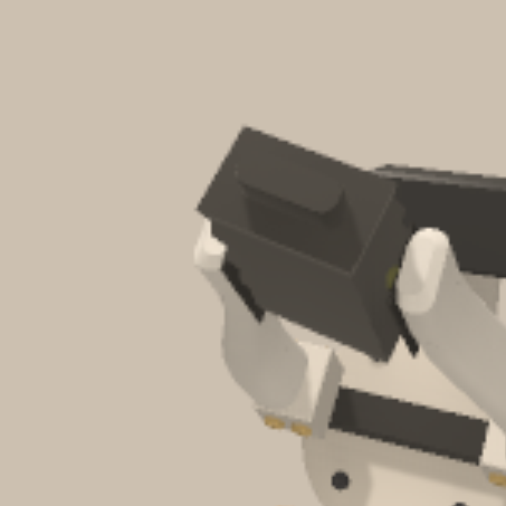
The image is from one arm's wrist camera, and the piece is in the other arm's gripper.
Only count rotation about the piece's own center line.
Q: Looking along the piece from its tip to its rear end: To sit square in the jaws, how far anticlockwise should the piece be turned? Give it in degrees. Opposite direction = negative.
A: 10.0
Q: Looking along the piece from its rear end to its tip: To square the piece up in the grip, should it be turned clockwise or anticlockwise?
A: Clockwise
